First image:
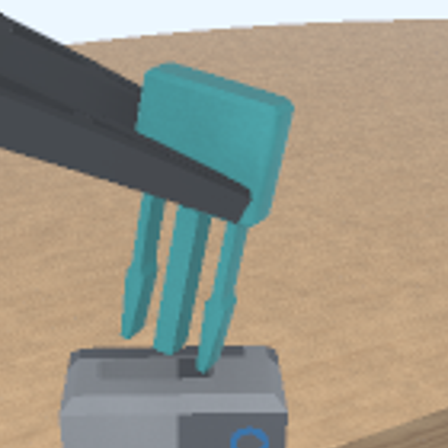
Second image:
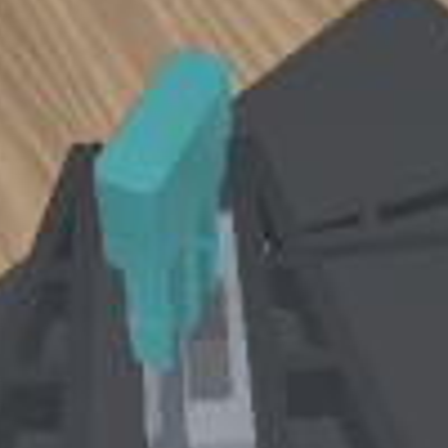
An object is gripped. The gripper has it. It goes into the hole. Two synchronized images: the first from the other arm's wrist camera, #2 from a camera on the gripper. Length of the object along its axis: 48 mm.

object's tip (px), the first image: [169, 347]
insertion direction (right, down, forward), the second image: [0.07, 0.52, 0.85]
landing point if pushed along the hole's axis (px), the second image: [177, 324]
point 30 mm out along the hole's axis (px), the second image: [194, 257]
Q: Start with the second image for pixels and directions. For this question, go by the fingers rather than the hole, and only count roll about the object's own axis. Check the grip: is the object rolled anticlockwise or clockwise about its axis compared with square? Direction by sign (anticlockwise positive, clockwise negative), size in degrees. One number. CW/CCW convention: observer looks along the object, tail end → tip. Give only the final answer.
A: -29
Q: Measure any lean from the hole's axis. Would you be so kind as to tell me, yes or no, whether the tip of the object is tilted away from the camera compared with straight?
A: No
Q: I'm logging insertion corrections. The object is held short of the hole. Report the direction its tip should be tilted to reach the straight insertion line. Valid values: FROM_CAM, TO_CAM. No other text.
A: FROM_CAM
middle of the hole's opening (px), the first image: [155, 368]
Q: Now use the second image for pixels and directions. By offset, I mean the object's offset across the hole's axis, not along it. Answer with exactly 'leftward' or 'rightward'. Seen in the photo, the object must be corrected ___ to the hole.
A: rightward
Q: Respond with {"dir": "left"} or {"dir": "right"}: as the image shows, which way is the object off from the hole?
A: {"dir": "left"}
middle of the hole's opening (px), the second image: [206, 337]
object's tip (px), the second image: [176, 320]
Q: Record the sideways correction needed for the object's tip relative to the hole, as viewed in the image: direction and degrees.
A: Right, 4°
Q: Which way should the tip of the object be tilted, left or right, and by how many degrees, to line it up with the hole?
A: Right, 4 degrees
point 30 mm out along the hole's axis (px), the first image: [150, 205]
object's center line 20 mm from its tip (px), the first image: [188, 246]
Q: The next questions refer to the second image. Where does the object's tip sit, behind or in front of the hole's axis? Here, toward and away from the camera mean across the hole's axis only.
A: behind
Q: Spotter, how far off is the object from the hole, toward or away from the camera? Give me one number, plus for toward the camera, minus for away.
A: -3 mm
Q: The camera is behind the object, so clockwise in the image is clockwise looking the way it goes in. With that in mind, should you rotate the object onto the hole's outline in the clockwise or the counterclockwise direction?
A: Rotate it in the counterclockwise direction.
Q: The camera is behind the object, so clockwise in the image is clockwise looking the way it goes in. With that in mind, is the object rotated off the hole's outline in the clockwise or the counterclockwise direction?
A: It's rotated off in the clockwise direction.
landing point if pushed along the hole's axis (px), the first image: [169, 355]
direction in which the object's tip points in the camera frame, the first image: [-0.17, 0.77, 0.62]
